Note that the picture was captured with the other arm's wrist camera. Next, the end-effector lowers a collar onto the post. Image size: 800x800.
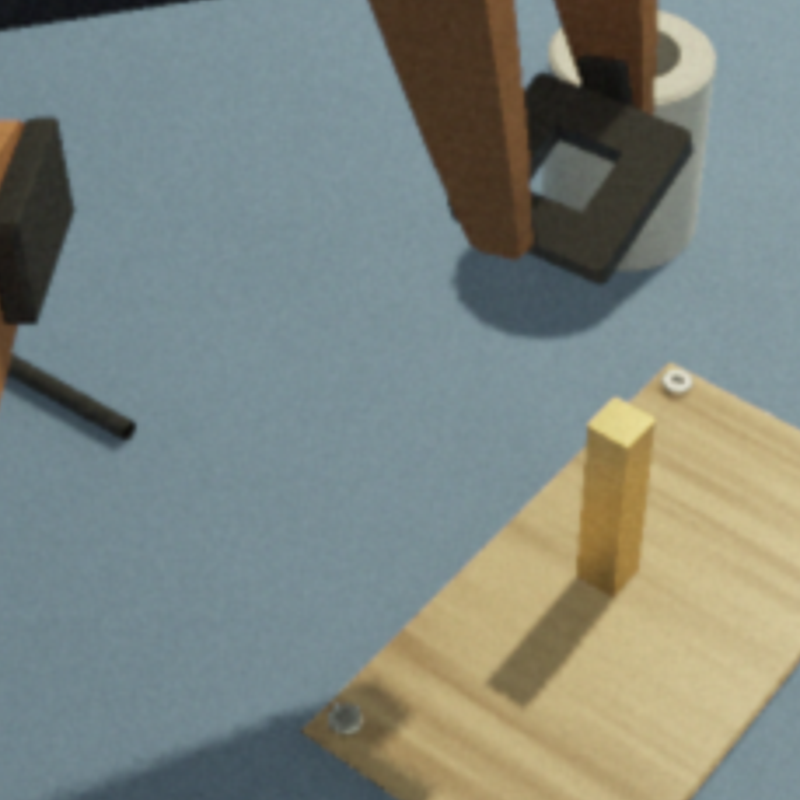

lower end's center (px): [572, 183]
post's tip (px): [621, 422]
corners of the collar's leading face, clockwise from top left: [542, 86], [697, 148], [604, 288], [448, 219]
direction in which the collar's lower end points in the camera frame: [0.18, 0.53, 0.83]
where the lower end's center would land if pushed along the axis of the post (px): [559, 387]

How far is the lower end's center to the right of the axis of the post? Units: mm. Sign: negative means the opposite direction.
-11

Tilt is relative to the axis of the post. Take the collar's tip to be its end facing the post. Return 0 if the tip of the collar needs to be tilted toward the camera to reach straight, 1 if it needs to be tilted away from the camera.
0

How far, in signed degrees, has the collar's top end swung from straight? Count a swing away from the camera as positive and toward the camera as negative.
-16.8°

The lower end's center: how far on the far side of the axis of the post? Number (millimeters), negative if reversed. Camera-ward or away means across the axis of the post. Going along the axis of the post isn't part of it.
7

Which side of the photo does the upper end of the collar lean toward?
The left.

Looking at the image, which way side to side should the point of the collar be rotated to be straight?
Left
